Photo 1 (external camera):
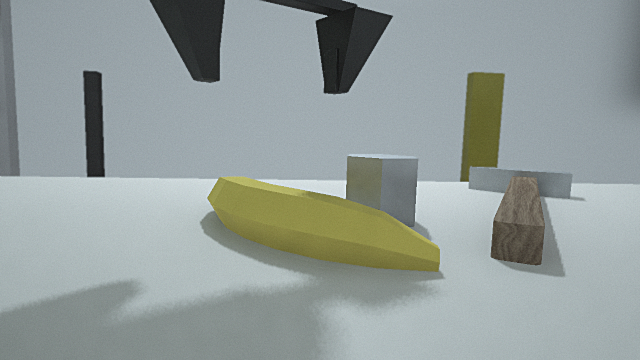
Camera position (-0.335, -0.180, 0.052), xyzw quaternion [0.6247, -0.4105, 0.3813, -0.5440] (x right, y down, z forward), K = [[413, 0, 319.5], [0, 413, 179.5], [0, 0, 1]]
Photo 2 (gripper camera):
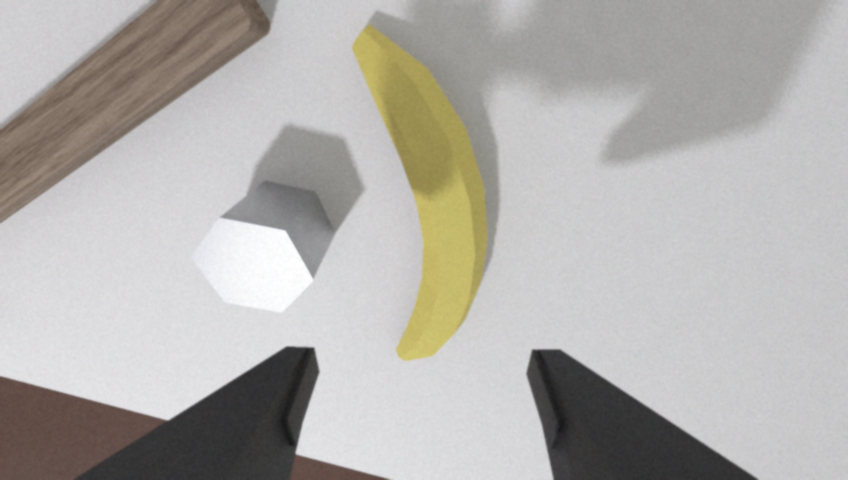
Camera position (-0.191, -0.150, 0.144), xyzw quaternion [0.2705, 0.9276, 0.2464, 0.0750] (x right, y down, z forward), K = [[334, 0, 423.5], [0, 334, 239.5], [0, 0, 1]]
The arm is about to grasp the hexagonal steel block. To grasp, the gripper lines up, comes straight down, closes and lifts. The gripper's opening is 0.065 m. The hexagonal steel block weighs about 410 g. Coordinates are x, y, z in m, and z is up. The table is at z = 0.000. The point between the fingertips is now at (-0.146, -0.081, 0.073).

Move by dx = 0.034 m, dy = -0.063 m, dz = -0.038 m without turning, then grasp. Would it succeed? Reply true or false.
false

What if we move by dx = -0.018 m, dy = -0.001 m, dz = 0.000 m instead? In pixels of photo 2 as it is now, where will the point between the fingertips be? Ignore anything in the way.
(473, 336)

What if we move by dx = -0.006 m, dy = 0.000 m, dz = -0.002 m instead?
(439, 348)

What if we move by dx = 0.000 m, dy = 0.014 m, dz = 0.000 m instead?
(446, 384)
